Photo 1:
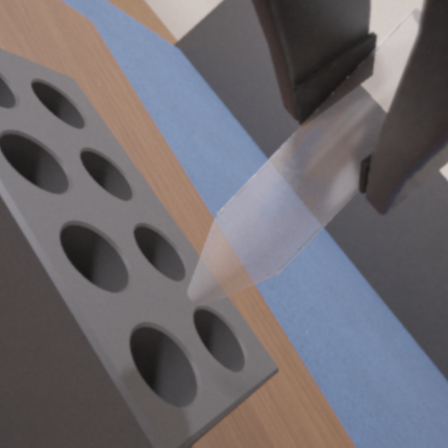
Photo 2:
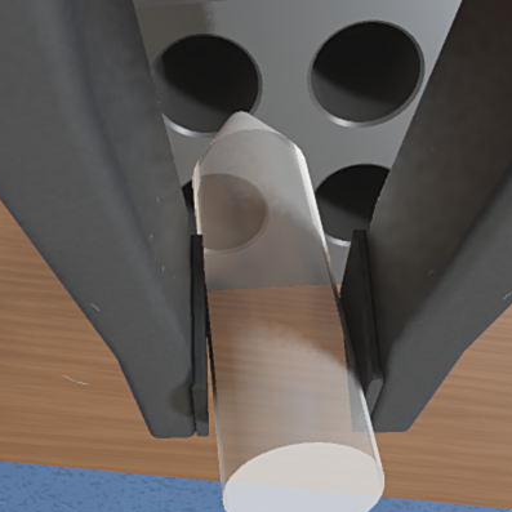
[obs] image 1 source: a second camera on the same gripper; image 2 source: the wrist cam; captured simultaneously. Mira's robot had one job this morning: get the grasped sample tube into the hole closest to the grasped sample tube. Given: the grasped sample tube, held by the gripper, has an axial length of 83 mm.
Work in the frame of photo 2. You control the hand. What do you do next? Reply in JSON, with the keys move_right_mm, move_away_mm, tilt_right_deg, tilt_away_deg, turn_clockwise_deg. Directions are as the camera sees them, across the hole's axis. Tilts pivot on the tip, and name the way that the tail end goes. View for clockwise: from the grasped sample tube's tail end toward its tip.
{"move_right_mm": -6.9, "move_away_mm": 1.3, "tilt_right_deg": -5, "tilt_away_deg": 1, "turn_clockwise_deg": 0}
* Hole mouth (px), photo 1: [167, 363]
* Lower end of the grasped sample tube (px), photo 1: [195, 298]
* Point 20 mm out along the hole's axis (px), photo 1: [230, 307]
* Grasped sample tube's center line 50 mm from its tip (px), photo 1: [343, 144]
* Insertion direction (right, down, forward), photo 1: [-0.75, 0.66, 0.05]
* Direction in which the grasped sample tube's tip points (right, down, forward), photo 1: [-0.69, 0.72, 0.03]
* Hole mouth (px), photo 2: [205, 88]
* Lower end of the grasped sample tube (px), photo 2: [240, 123]
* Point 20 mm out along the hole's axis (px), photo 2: [202, 145]
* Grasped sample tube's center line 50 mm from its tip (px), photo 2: [271, 306]
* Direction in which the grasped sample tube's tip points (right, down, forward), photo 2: [-0.07, -0.73, 0.68]
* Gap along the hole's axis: 14.7 mm
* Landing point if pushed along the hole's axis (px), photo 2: [240, 82]
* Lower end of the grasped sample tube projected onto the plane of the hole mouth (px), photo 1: [149, 338]
